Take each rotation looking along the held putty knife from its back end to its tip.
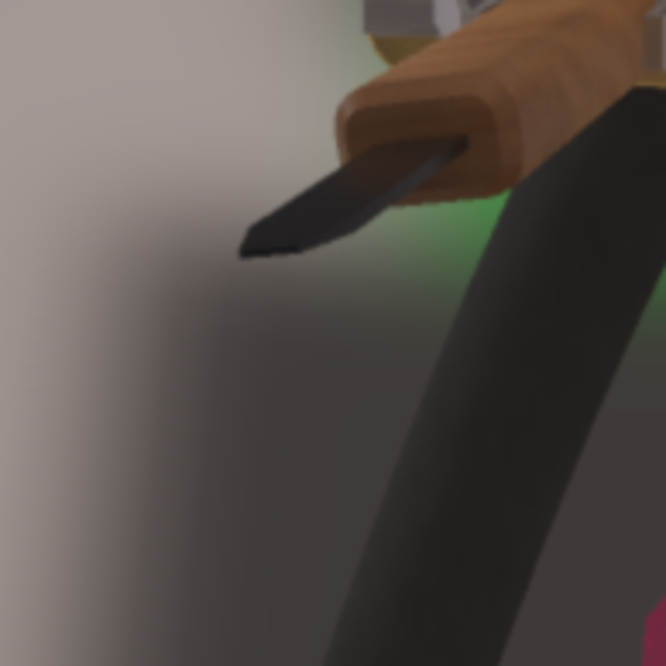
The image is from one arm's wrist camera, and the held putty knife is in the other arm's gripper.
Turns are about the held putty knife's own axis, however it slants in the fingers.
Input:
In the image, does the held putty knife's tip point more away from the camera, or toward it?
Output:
toward
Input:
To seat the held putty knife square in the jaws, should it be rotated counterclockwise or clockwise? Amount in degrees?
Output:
counterclockwise, 9°
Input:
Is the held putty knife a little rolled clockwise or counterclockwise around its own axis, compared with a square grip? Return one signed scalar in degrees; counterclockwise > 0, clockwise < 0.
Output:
-9
